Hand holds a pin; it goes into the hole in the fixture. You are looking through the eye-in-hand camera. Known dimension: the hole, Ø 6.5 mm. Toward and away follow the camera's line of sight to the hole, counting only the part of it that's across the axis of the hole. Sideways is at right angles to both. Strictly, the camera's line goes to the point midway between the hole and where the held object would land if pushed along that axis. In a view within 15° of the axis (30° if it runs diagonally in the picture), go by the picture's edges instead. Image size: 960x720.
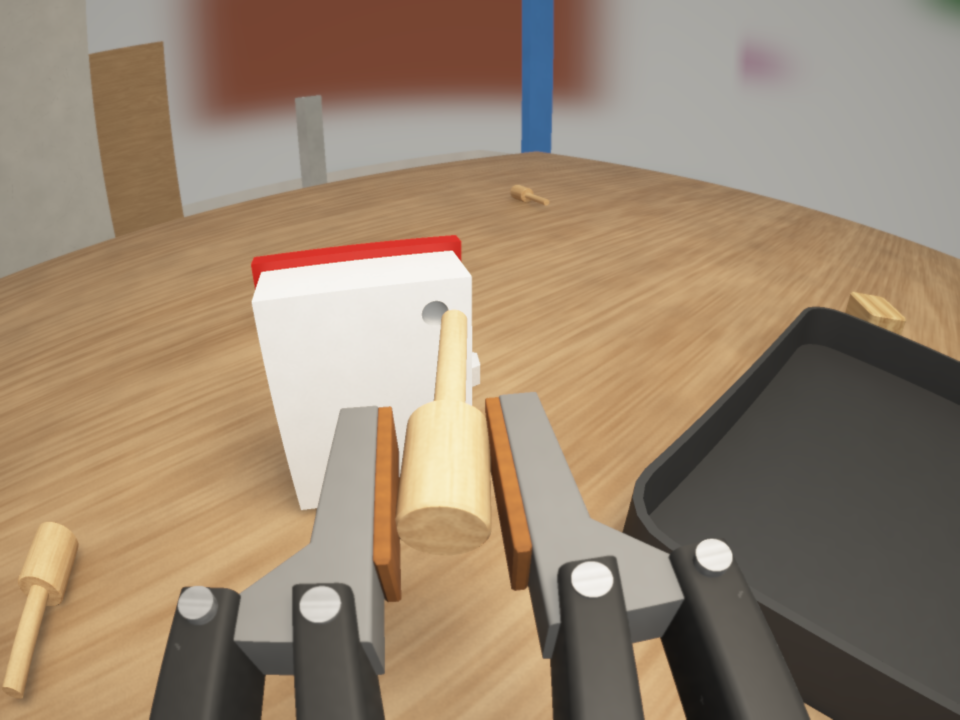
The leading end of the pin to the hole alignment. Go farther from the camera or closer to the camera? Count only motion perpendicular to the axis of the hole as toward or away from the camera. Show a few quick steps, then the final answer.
Tip at [454, 320], hole at [435, 313]
Gap along the axis ≈ 9.9 mm
Pushed straight in, it lands at [444, 302]
Its miss has a component of 5.3 px closer to the camera
Scale that way ≈ 3.91 px/mm
Offset = 5.3 / 3.91 = 1.4 mm
=> Farther
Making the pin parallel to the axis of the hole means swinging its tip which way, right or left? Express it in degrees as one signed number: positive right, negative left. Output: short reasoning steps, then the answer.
Tip at [454, 320]
50 mm back along its center line: [443, 518]
If it were straight, that would be at [536, 473]
The difference has a component of 105.5 px left
At about 7.17 px/mm, that's 105.5 / 7.17 = 14.7 mm
Its back end leans asin(14.7 / 50) = 17° that way, so its tip points right
=> -17
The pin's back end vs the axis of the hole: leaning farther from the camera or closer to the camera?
Farther
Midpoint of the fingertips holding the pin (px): [440, 424]
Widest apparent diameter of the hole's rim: 28 px
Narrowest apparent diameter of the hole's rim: 25 px
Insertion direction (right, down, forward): [-0.24, -0.48, 0.84]
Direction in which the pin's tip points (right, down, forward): [0.02, -0.63, 0.78]
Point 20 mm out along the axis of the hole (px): [454, 353]
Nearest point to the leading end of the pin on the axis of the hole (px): [444, 332]
